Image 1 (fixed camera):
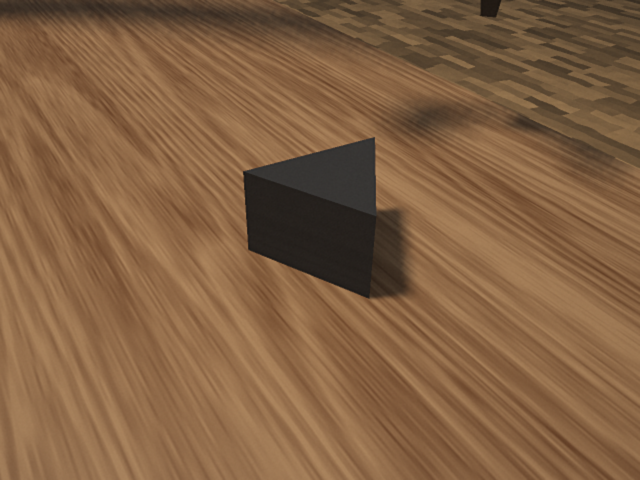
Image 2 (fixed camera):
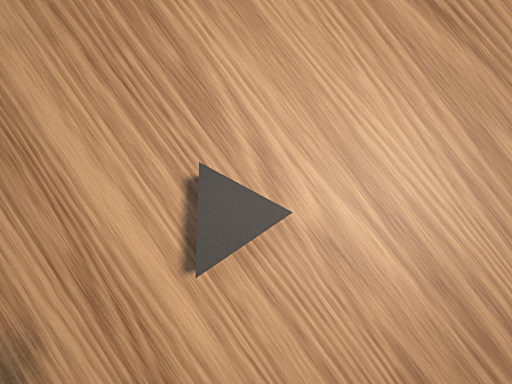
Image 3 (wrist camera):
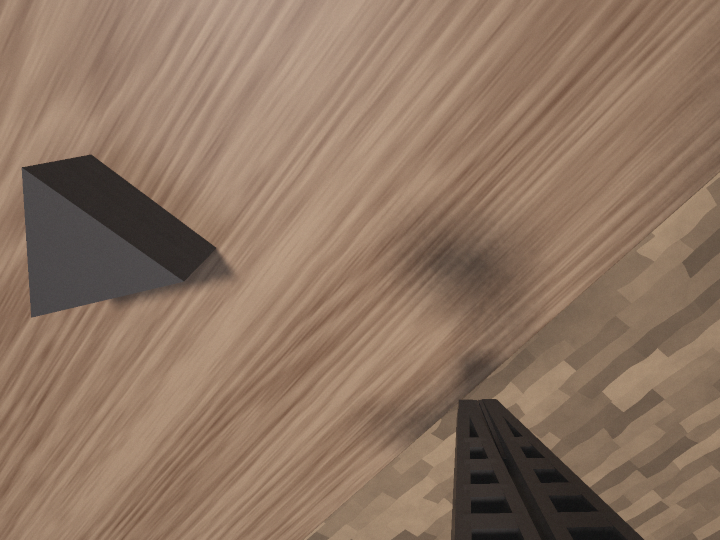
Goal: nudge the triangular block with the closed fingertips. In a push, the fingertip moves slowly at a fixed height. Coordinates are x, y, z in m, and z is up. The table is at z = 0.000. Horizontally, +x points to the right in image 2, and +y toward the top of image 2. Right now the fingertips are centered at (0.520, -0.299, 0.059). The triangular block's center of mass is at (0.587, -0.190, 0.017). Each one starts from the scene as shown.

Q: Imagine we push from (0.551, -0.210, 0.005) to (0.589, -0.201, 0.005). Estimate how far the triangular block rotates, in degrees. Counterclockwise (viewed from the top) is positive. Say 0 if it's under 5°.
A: 25

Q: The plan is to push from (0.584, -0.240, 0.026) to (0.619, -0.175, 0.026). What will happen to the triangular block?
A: It slides, and turns counterclockwise by about 20° (seen from above).

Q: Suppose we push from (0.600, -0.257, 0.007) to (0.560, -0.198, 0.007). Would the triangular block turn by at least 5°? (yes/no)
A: yes

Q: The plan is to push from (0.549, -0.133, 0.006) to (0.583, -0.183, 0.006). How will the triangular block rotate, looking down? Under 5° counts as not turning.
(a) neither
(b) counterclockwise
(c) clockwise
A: c

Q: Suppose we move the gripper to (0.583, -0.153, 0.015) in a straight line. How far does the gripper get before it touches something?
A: About 0.123 m

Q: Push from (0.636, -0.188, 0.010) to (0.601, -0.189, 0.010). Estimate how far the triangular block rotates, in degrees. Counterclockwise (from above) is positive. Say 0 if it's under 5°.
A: 0
